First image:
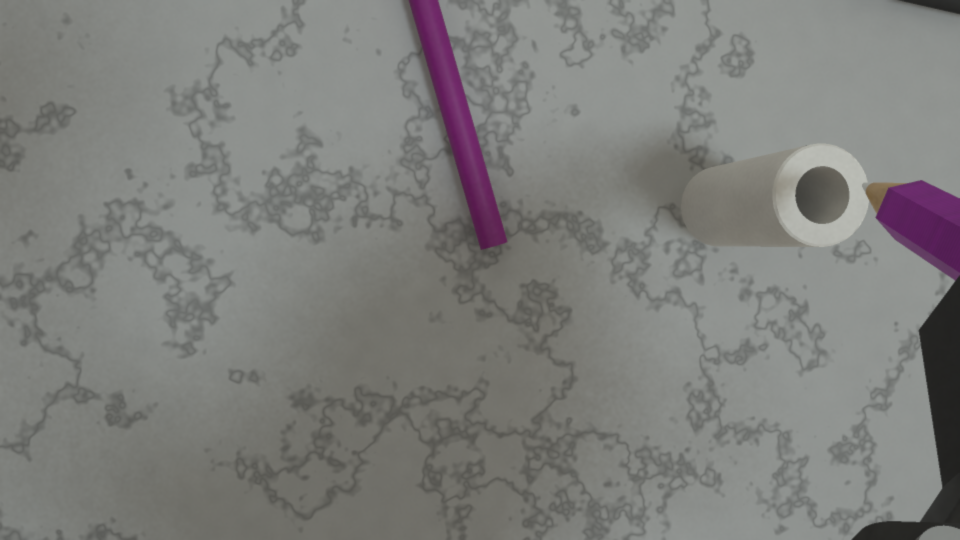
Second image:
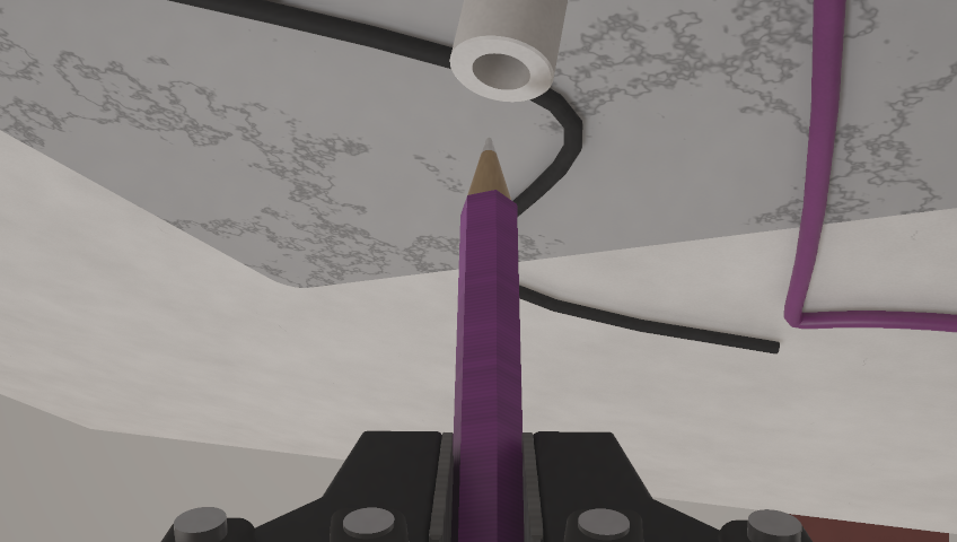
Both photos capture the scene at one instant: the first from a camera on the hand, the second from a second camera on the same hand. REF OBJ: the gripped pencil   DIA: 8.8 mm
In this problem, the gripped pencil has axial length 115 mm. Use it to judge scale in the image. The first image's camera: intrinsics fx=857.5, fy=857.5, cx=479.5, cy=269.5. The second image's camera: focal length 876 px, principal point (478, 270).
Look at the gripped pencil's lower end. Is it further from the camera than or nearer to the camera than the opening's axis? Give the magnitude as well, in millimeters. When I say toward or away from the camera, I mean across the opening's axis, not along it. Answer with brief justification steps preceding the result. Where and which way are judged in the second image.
The second image: leading end at (488, 139), opening at (501, 72)
The first image: leading end at (864, 185), opening at (822, 195)
Let g be the gap along the axis, d the offset away from the second image's camera, and s the offset to the right in the second image
s ≈ 0.3 mm
In the second image it looks 10.8 mm out along the axis: 0.81 g + 0.58 d = 10.8
In the first image it looks -0.8 mm across the axis (down is positive): -0.97 d - 0.24 s = -0.8
Solving: g = 12.8 mm, d = 0.8 mm
So: 0.8 mm further
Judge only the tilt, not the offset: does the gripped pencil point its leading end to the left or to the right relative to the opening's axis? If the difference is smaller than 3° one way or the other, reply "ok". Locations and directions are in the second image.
left
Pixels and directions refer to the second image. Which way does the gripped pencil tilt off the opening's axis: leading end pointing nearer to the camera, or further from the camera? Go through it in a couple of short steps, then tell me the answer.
If it were straight, the gripped pencil would be seen about 59° from end-on
It's seen about 41° from end-on
Its back end leans 59 - 41 = 18° nearer to the camera, so its leading end points further from the camera
So: further
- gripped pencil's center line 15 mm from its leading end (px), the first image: (905, 208)
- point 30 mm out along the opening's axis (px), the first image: (939, 182)
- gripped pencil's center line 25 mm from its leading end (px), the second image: (488, 256)
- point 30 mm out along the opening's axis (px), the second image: (467, 232)
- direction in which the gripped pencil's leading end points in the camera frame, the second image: [0.01, -0.77, 0.64]
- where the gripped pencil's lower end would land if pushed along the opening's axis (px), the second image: (502, 75)
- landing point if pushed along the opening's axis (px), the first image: (821, 190)
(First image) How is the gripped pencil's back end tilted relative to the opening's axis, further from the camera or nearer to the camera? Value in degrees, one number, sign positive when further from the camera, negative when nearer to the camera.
-12
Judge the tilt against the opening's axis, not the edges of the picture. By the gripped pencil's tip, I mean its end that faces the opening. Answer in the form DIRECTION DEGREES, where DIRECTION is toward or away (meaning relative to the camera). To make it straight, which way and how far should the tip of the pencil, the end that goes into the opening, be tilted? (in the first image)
toward 12
